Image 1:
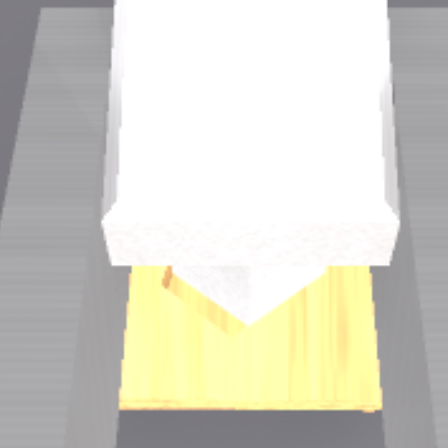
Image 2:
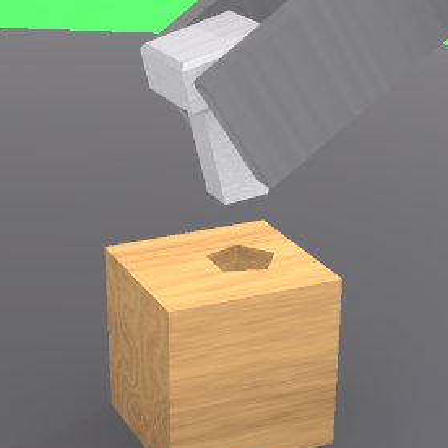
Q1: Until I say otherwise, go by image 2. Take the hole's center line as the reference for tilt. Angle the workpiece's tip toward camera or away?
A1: toward
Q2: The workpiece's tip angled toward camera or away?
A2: away
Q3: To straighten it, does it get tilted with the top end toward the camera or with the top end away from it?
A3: Top away
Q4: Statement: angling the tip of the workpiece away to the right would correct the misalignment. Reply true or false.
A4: false
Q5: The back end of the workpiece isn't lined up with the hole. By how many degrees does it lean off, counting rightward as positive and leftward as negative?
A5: -13°
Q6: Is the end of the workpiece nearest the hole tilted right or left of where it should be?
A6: right
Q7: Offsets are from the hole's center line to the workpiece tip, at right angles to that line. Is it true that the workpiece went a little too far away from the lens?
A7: Yes
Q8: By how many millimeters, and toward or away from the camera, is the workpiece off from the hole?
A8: 1.8 mm away from the camera.
